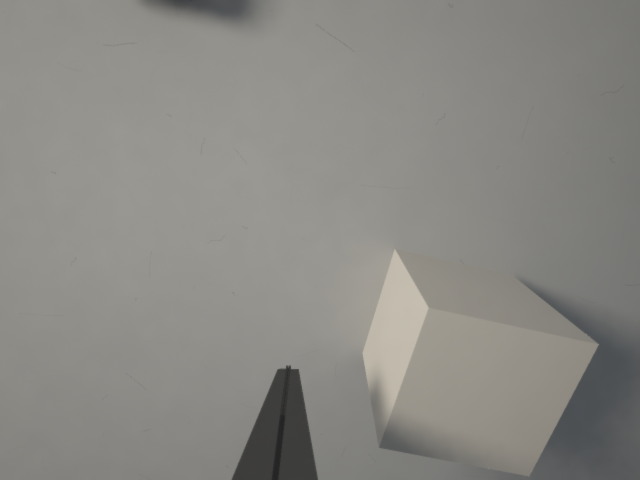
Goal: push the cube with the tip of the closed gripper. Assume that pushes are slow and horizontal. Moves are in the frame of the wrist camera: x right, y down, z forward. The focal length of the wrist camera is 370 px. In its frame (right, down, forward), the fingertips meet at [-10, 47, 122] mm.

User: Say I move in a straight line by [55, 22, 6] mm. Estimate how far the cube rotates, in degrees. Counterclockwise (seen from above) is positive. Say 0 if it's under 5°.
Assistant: 34

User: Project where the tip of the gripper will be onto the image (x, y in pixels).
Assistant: [447, 438]
